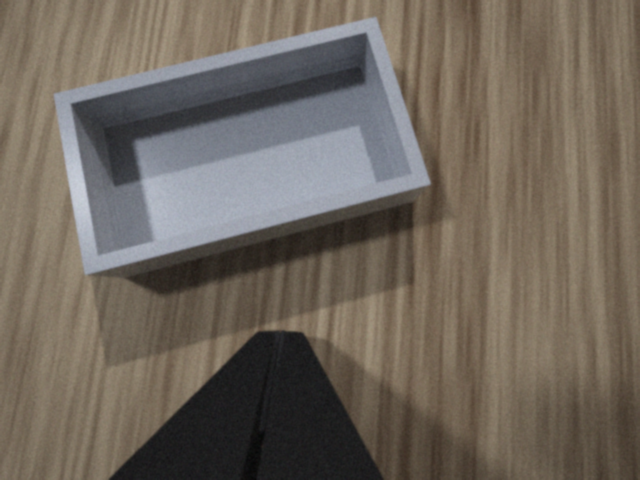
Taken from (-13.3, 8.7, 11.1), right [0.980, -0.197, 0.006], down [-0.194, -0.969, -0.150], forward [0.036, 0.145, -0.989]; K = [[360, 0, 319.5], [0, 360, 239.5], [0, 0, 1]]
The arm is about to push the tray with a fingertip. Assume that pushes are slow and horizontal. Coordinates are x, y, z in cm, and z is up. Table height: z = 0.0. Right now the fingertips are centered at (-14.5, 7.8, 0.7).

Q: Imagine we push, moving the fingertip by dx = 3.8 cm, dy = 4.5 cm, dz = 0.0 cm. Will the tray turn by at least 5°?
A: Yes
